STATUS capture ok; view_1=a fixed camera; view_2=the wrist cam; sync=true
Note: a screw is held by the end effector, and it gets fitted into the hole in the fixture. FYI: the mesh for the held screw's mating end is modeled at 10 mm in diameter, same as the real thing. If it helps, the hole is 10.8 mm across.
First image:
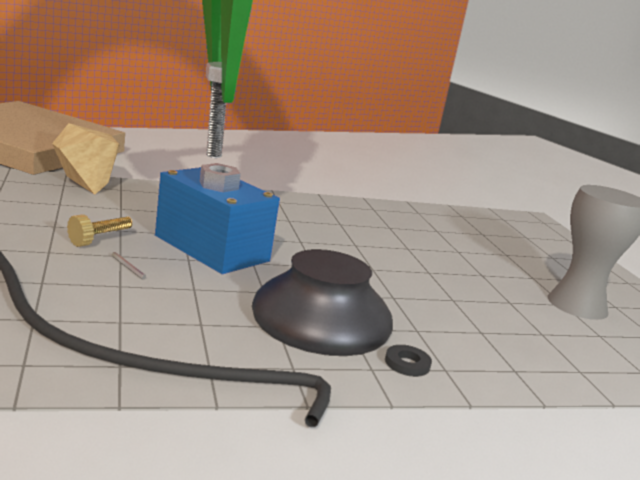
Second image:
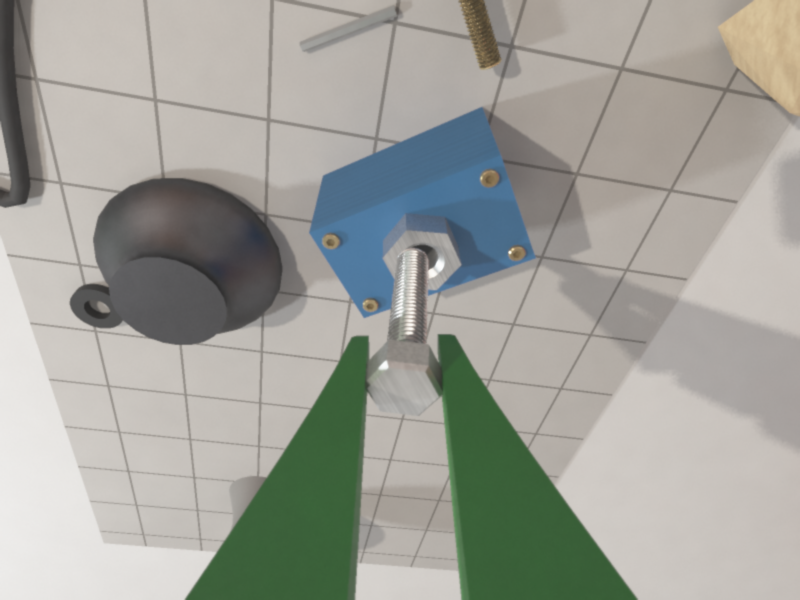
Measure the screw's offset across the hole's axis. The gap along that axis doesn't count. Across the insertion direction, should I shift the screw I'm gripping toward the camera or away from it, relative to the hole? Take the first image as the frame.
I should shift it away from the camera.

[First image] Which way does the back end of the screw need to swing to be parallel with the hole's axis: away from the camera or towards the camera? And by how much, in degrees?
Away, 4.6°

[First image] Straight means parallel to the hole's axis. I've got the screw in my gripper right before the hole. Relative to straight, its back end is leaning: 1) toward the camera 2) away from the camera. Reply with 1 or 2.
1

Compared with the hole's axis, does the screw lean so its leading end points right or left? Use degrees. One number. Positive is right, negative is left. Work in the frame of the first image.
1.9

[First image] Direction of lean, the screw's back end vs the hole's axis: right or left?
Left
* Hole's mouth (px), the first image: x=221, y=169
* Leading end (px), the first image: x=214, y=155
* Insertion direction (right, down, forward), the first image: [-0.16, 0.92, 0.37]
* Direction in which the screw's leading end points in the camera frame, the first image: [-0.14, 0.89, 0.44]
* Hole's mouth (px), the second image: x=422, y=261
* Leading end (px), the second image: x=412, y=261
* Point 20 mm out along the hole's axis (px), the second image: x=424, y=299
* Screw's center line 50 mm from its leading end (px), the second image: x=404, y=375
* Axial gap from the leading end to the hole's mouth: 9.6 mm
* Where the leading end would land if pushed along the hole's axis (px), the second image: x=411, y=244
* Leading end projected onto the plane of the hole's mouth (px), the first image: x=212, y=170

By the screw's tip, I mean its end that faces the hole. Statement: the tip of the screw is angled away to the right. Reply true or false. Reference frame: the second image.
true

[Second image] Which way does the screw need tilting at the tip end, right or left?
Left
